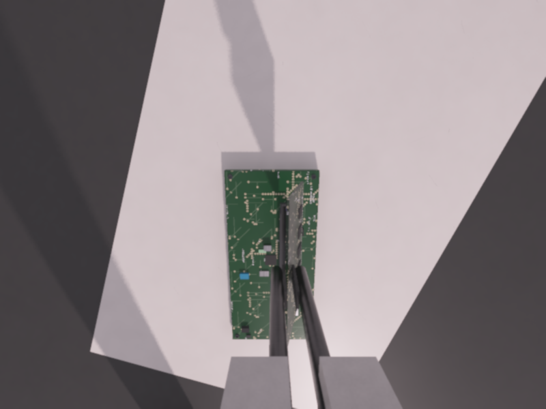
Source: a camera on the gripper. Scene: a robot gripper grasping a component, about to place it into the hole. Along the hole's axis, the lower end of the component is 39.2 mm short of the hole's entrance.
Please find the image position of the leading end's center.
(300, 243)

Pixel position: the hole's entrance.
(283, 256)

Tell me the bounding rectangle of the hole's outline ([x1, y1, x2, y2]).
[281, 206, 286, 300]

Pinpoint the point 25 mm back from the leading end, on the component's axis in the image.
(295, 257)

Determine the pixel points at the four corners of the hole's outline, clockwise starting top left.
(282, 206), (286, 206), (284, 300), (281, 300)

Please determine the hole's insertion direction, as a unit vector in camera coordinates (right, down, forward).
[0.00, -0.26, 0.97]

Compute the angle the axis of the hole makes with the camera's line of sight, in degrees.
27

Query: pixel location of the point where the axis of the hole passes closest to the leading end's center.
(285, 278)

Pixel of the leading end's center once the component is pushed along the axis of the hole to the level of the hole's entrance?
(296, 225)

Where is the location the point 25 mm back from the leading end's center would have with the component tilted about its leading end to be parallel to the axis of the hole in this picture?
(304, 258)

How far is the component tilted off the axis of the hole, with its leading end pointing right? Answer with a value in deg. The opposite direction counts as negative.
14

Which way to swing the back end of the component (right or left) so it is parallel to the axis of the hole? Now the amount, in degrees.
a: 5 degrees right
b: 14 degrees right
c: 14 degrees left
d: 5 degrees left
b

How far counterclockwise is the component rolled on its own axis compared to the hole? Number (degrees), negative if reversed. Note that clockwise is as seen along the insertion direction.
0

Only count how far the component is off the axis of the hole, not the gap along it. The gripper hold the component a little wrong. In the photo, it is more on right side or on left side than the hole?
Right side

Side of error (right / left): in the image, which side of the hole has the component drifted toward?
Right

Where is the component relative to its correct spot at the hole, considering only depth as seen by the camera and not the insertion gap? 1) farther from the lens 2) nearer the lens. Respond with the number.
2

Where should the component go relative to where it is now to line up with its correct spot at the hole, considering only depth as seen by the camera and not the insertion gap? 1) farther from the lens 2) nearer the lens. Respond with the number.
1
